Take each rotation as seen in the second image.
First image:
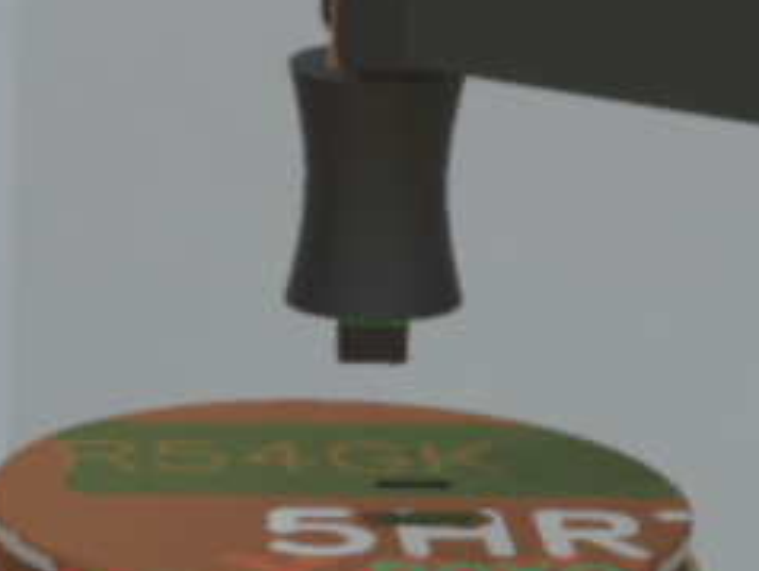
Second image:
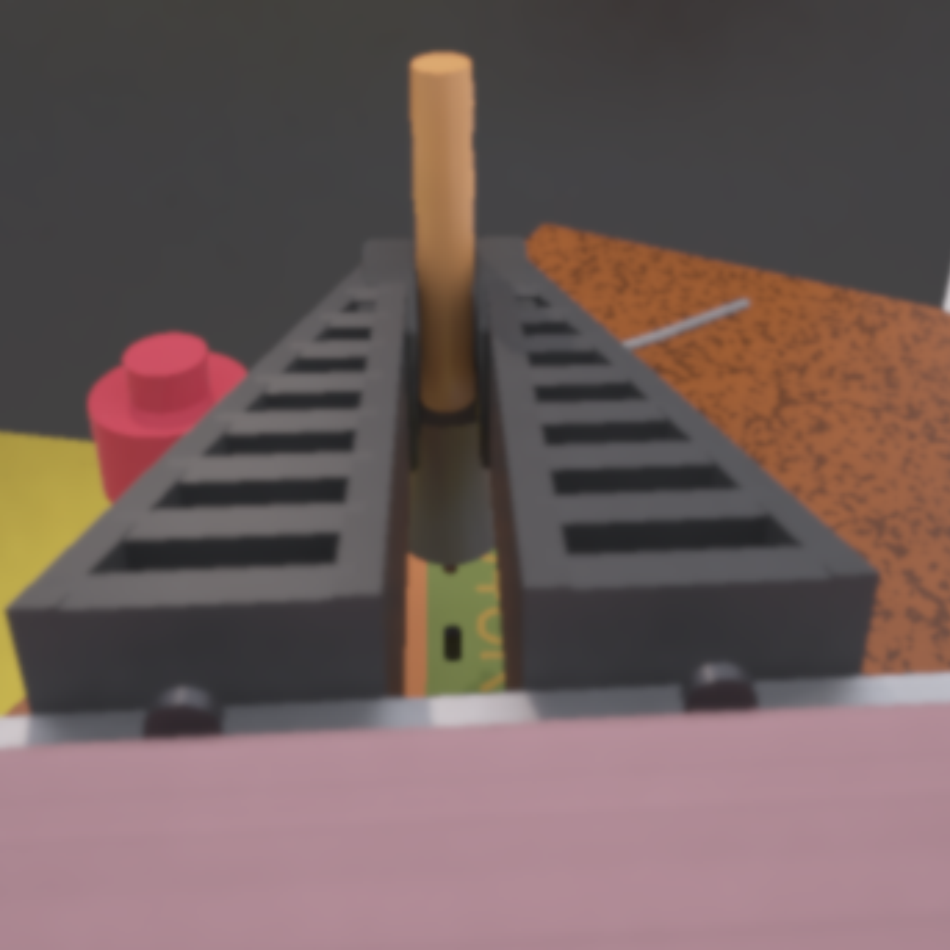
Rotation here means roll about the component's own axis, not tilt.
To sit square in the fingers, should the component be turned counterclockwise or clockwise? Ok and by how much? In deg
7° counterclockwise
